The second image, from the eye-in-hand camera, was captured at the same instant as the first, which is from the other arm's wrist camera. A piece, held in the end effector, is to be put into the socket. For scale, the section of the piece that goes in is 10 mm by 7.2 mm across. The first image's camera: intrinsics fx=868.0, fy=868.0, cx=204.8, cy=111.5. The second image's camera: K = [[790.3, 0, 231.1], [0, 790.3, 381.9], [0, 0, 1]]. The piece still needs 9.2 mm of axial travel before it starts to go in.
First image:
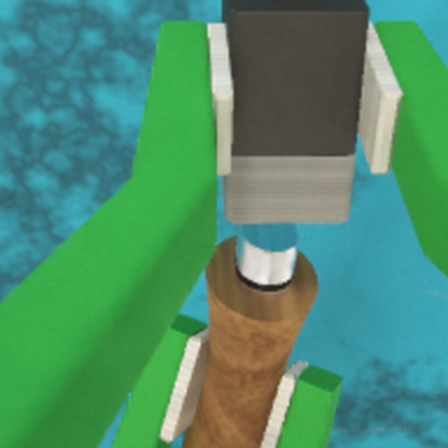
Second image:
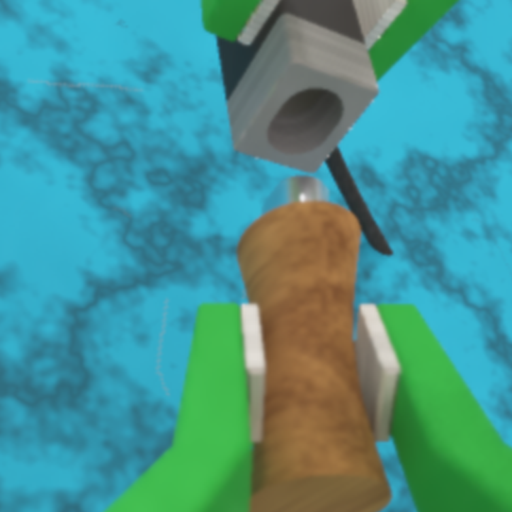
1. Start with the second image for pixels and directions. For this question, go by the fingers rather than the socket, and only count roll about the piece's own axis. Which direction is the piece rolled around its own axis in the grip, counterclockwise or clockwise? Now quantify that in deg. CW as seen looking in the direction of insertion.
clockwise, 26°
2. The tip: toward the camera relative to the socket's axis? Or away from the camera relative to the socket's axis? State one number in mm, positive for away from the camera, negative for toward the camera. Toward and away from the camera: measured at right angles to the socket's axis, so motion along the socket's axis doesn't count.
4
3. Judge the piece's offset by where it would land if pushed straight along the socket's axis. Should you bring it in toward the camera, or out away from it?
In toward the camera
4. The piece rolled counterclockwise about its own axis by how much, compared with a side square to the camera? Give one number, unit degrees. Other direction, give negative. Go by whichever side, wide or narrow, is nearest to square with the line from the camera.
-34
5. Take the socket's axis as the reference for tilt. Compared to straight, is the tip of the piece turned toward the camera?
No
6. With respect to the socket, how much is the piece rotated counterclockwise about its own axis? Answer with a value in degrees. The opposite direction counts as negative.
0
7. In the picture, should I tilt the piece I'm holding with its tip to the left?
Yes
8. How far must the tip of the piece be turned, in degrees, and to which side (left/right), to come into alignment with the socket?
6 degrees, left
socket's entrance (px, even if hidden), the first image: [279, 185]
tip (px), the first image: [269, 227]
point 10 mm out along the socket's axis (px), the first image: [275, 256]
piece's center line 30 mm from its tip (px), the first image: [239, 399]
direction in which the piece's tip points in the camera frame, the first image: [0.10, -0.87, -0.48]
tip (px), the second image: [294, 200]
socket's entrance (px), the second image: [304, 122]
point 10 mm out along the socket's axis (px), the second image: [317, 180]
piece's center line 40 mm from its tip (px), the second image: [315, 494]
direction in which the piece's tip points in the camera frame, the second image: [-0.02, -0.88, 0.48]
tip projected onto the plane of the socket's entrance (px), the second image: [283, 148]
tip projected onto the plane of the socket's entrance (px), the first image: [273, 163]
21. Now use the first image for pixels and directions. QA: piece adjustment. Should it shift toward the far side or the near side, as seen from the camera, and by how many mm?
Near side, 5 mm
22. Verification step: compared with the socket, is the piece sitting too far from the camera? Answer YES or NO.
YES
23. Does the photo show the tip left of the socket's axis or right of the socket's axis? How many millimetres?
left, 1 mm
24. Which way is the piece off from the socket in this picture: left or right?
left
